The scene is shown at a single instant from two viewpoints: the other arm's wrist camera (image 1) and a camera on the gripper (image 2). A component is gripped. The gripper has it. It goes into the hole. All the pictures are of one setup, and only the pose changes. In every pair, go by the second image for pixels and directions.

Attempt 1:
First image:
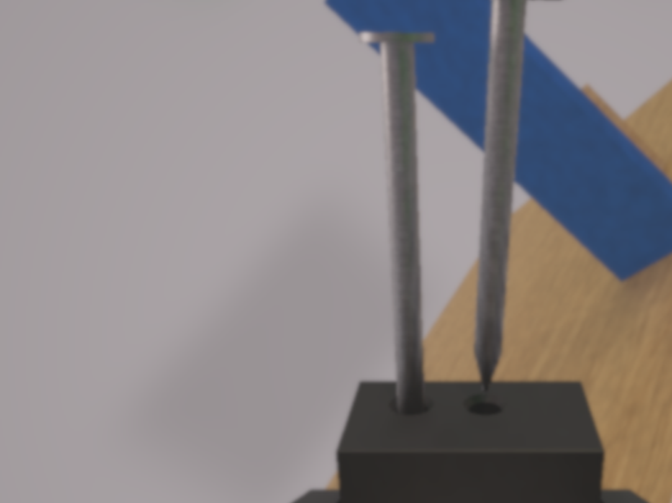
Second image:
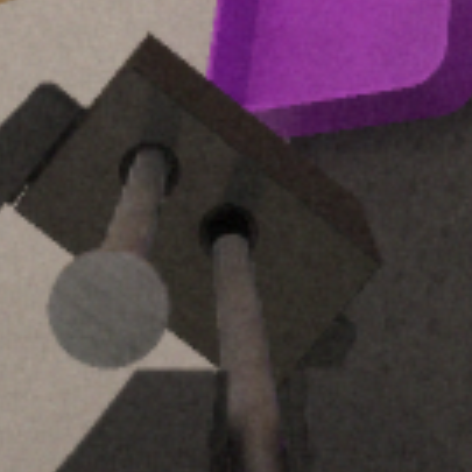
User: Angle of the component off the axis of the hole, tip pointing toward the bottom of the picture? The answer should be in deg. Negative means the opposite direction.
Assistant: -1

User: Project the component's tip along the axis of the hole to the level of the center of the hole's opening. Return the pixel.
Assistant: [229, 232]

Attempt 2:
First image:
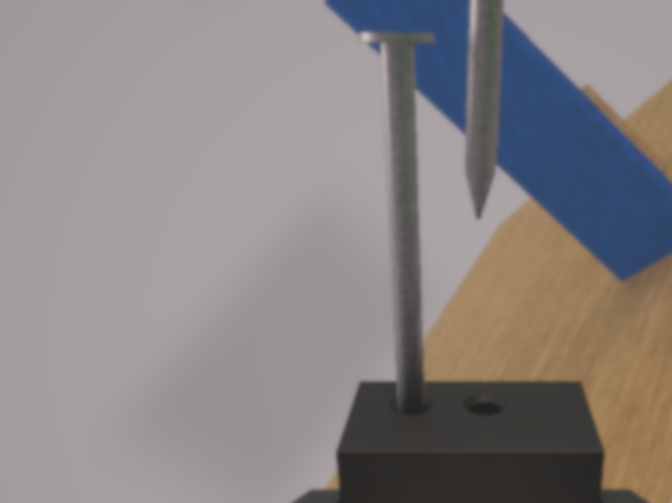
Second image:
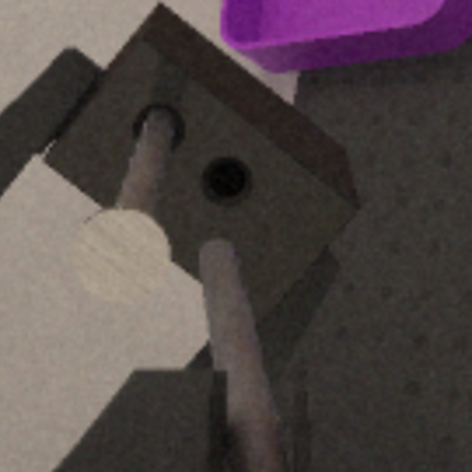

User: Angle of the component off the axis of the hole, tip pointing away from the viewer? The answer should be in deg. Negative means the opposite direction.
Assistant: +3

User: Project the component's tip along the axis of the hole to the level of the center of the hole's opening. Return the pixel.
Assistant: [221, 174]

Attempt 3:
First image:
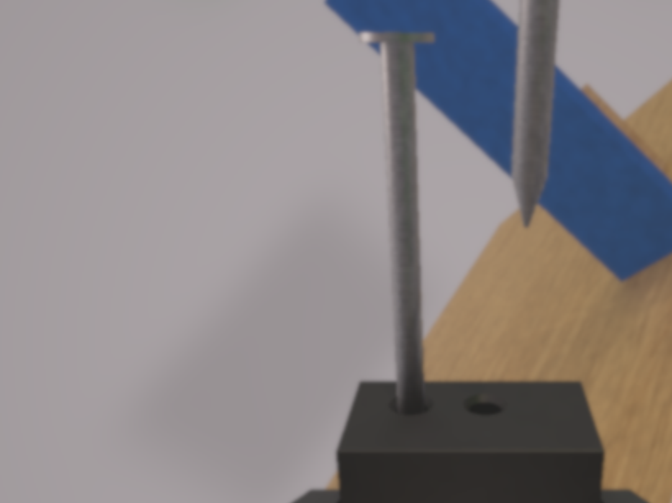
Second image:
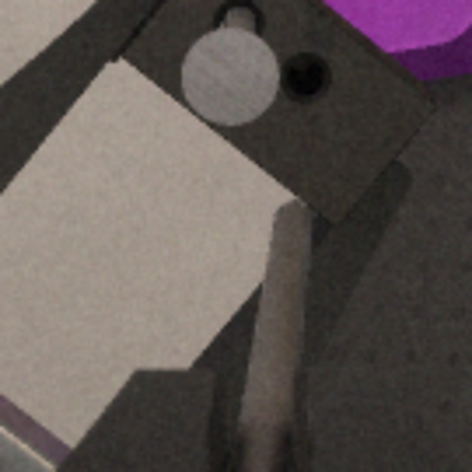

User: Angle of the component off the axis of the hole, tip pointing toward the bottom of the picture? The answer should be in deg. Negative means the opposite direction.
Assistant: -6

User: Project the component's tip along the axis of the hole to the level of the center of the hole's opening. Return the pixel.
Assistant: [290, 152]
